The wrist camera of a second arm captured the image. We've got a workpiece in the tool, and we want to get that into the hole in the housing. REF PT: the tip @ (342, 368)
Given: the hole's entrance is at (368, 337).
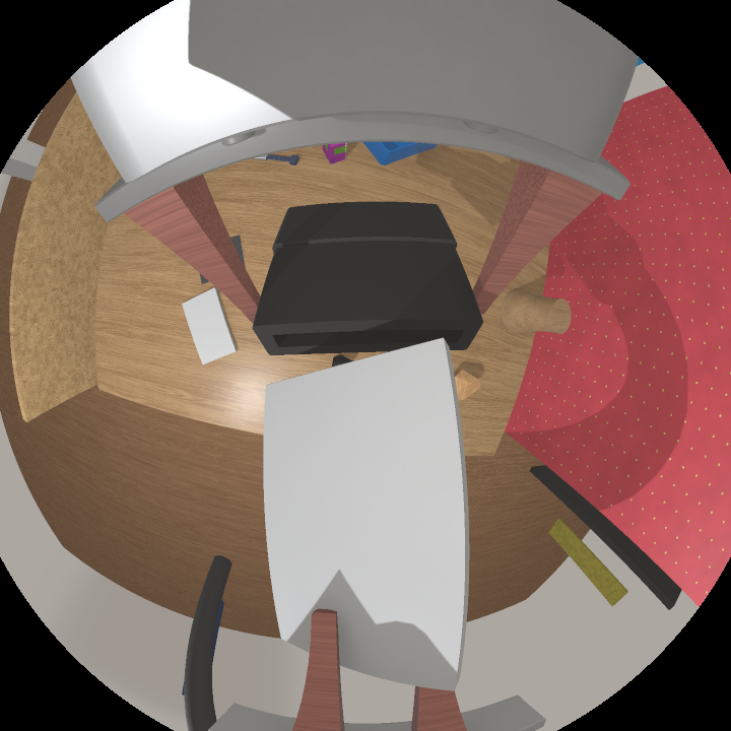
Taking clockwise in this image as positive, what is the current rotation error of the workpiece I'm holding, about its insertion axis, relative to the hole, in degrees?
-30°
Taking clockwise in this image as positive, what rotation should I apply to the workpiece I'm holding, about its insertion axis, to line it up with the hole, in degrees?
+30°
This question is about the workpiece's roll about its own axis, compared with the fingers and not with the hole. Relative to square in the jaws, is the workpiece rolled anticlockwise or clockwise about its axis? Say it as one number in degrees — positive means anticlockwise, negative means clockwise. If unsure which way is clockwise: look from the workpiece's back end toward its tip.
29
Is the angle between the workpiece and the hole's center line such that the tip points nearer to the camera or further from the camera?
nearer
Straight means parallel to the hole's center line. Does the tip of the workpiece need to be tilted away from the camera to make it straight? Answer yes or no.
yes
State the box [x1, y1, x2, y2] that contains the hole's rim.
[272, 329, 464, 347]
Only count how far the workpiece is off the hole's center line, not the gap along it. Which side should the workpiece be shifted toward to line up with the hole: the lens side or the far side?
the far side
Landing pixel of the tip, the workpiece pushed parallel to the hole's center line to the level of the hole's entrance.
(342, 333)
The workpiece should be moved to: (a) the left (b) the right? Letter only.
b
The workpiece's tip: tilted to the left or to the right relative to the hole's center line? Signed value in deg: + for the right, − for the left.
-1
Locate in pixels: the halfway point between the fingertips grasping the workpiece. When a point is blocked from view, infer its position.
(378, 612)
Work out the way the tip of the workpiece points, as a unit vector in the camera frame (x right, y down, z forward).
[-0.05, -0.93, 0.36]
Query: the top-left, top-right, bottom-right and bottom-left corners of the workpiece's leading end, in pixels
(266, 384), (443, 337), (449, 346), (279, 388)
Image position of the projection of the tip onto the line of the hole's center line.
(370, 372)
